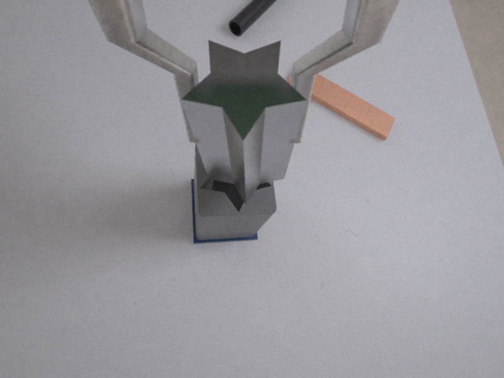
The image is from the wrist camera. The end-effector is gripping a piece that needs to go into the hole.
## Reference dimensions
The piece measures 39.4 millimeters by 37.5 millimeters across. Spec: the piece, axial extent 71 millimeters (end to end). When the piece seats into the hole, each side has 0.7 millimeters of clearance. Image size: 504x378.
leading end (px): (246, 167)
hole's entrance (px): (235, 176)
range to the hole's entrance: 19.0 cm
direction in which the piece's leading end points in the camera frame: [0.00, 0.32, 0.95]
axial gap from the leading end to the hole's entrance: 20 mm
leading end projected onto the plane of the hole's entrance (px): (241, 180)
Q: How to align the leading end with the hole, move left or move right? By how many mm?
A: left, 4 mm
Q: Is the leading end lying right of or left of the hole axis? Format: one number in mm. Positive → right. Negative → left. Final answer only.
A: 4
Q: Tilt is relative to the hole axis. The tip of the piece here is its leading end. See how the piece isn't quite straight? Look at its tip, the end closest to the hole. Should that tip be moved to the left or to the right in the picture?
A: Left
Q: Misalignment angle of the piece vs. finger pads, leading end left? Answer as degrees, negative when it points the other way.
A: 0
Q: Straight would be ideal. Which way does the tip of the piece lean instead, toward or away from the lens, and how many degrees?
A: Away from the lens, 4°
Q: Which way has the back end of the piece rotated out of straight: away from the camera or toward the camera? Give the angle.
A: Toward the camera, 4°
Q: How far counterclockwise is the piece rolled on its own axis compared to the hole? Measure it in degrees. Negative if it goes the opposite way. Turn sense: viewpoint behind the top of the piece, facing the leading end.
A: -6
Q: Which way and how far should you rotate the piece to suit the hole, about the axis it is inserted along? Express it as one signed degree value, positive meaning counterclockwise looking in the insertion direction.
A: +6°
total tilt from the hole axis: 10°
